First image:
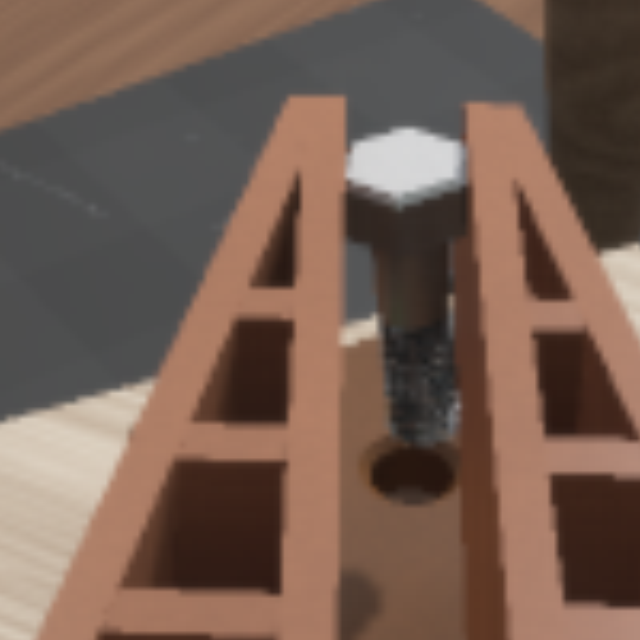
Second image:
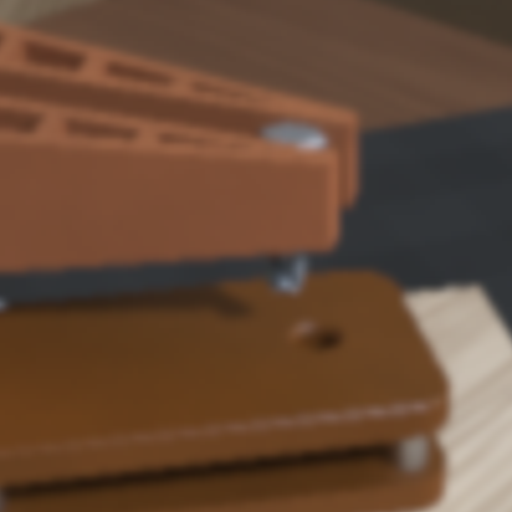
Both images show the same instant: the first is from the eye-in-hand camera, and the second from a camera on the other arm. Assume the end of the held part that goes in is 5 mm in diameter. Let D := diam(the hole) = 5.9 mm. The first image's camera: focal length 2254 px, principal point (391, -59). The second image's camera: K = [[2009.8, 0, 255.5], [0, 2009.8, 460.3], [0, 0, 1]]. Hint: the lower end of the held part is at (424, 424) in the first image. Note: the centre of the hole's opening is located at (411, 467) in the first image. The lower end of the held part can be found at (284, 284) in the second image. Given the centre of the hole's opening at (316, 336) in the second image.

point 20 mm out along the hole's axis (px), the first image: (419, 235)
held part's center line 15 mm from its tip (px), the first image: (408, 239)
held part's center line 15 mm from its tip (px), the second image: (290, 177)
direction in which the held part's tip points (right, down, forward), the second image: [-0.05, 0.88, 0.48]
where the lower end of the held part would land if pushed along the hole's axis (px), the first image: (421, 510)
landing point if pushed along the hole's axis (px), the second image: (284, 334)
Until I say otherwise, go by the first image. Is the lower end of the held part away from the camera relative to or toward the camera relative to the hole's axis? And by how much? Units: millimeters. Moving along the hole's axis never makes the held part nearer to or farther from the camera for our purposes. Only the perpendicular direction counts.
toward, 4 mm
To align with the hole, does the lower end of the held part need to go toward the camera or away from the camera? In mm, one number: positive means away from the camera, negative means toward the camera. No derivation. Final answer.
4
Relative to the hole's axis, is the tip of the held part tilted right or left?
right
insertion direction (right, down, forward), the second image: [0.00, 0.84, 0.55]
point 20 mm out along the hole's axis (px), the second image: (318, 201)
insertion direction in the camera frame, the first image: [-0.02, 0.88, 0.48]
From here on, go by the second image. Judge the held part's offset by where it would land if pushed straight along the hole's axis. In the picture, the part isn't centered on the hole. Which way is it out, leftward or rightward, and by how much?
Leftward, 4 mm
